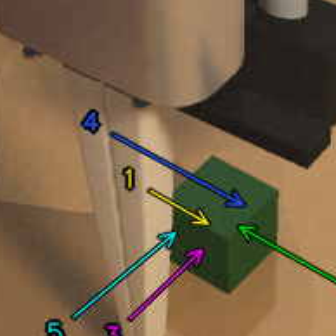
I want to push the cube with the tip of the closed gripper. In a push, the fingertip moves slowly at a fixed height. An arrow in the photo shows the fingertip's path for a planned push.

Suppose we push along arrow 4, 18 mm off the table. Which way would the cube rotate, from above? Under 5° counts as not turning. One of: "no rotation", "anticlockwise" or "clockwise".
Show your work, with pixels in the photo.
The push goes from [112, 134] to [242, 204].
In the photo, it goes mostly right.
The center of mass is at [220, 224]. Projected to the push's height, it's at [220, 217].
The push's line passes above the center of mass.
Pushing right, above the center of mass, turns it clockwise.
Answer: clockwise
